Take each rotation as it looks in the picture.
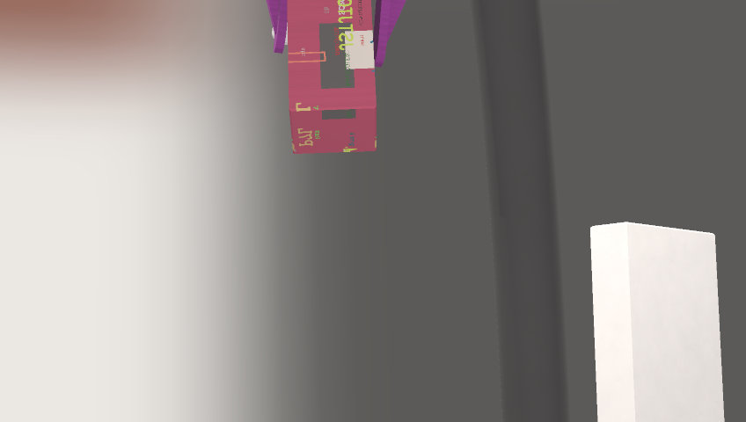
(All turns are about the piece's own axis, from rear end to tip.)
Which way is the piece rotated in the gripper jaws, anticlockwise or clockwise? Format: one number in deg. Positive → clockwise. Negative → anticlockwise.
-11
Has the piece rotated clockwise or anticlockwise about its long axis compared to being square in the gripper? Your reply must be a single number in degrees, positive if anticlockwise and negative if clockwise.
11
